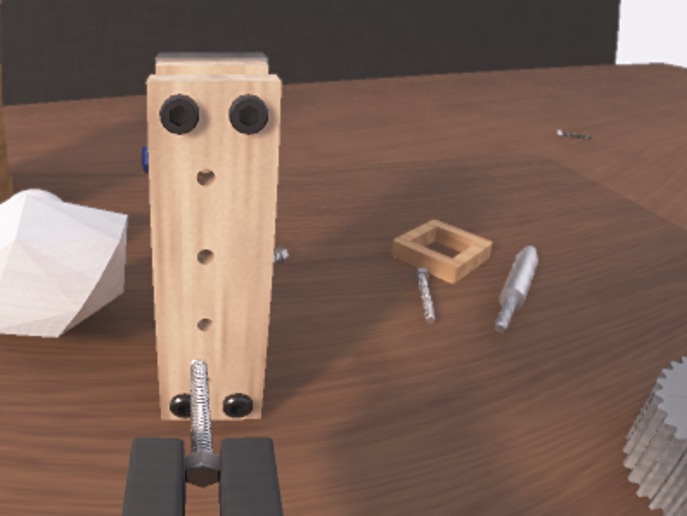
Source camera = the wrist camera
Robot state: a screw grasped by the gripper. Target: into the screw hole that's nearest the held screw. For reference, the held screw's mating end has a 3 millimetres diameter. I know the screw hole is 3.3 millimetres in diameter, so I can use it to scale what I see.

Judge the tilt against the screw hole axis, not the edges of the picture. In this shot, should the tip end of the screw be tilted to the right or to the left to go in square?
It should be tilted to the right.
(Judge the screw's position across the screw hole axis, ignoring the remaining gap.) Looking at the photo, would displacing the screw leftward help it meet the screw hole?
No
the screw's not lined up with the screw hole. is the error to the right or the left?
to the left
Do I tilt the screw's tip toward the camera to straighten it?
Yes.
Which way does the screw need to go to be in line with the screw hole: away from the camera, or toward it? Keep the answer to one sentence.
It needs to go away from the camera.
